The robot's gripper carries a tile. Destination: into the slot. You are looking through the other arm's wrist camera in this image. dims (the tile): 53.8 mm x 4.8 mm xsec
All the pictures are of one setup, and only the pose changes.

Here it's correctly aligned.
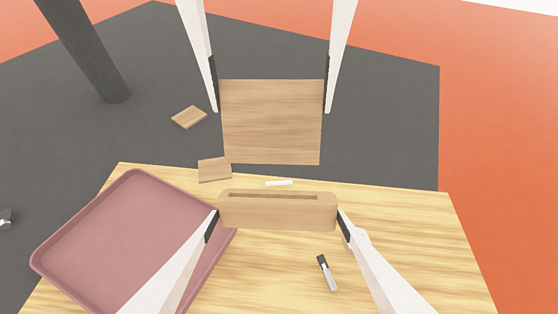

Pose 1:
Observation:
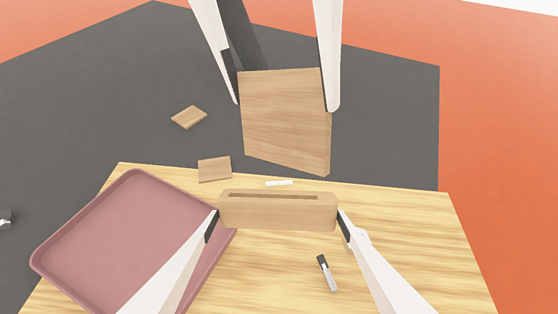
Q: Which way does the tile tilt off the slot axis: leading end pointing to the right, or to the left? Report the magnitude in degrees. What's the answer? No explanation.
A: right, 2°
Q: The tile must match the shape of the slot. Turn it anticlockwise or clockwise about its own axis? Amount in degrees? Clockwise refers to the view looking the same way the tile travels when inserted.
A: anticlockwise, 37°
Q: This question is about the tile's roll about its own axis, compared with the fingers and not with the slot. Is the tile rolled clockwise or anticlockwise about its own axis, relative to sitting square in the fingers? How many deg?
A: 0°
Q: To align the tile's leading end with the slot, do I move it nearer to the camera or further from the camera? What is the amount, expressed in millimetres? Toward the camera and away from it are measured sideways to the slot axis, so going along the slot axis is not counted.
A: further, 12 mm

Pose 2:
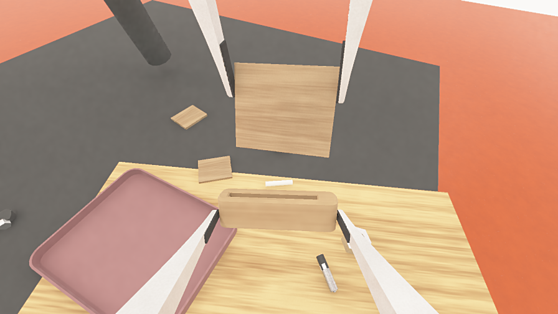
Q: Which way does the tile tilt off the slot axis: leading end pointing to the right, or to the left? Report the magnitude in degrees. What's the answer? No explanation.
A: left, 3°
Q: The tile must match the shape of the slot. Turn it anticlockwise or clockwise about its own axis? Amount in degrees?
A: anticlockwise, 9°
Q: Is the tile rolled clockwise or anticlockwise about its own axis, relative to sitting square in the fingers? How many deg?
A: 0°
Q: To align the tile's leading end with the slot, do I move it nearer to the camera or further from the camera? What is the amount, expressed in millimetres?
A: nearer, 1 mm

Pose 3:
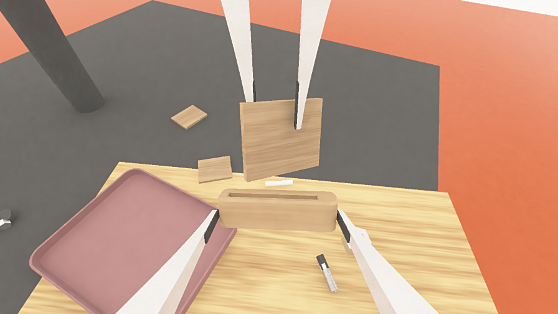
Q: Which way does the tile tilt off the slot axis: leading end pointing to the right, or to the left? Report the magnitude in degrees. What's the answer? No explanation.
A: 0°
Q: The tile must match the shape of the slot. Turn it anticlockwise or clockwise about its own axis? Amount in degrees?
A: clockwise, 34°
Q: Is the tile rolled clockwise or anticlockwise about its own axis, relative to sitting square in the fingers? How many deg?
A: anticlockwise, 27°
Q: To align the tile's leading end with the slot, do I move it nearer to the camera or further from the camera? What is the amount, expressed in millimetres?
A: nearer, 14 mm

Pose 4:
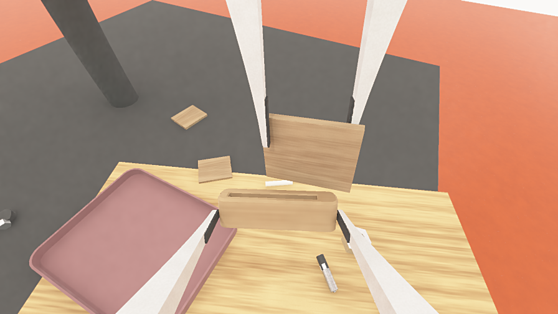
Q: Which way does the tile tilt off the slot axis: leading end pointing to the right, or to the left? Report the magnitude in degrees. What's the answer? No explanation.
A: right, 1°
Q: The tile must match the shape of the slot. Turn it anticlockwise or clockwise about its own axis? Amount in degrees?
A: anticlockwise, 14°
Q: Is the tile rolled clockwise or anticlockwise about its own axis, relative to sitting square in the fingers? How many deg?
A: clockwise, 14°
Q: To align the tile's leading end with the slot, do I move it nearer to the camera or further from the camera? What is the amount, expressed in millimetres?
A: nearer, 10 mm

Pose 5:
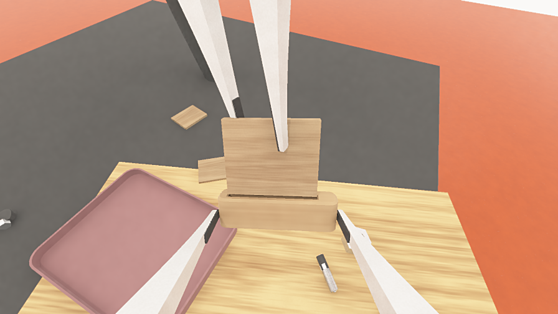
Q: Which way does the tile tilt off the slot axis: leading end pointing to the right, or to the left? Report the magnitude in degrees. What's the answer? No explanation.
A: 0°
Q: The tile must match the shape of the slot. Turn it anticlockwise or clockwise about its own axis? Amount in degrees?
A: 0°
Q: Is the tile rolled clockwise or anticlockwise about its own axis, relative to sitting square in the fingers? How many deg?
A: anticlockwise, 27°
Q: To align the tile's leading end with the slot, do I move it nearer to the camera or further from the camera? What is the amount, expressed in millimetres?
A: 0 mm

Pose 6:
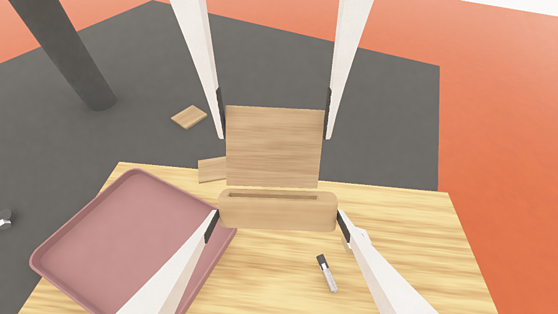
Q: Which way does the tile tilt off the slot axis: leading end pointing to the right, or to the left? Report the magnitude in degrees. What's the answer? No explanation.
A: left, 3°
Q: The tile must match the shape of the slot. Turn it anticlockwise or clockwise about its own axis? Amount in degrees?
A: clockwise, 6°
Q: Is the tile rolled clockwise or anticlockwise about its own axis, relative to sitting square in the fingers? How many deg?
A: anticlockwise, 3°
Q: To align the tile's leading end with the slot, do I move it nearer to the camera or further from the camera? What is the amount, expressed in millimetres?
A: 0 mm

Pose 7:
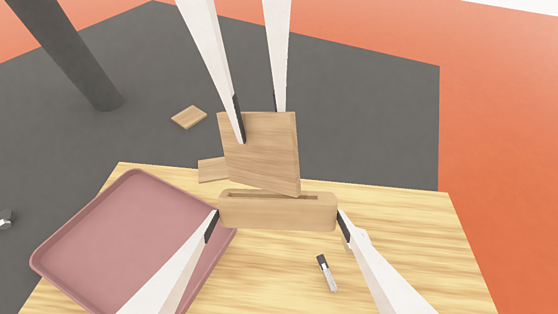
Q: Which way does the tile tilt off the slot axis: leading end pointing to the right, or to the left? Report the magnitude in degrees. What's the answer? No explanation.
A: right, 6°
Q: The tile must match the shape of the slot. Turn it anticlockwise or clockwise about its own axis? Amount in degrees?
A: anticlockwise, 32°
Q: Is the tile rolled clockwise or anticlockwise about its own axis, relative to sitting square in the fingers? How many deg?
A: clockwise, 32°
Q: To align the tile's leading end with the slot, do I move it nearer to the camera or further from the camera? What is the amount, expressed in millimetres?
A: nearer, 3 mm
